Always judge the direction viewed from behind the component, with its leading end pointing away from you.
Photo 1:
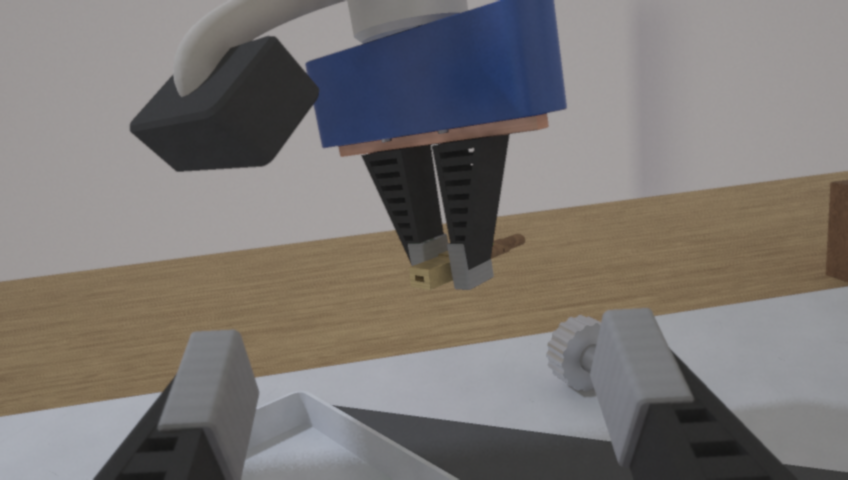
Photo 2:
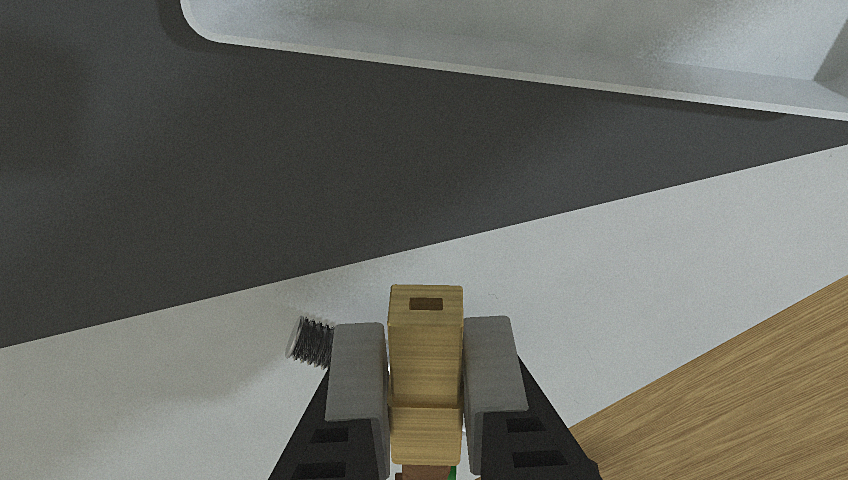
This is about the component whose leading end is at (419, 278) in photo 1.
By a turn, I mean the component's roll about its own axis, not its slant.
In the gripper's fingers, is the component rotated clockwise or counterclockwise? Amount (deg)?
counterclockwise, 4.1°
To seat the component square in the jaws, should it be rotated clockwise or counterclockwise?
clockwise
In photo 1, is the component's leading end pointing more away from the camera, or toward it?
toward
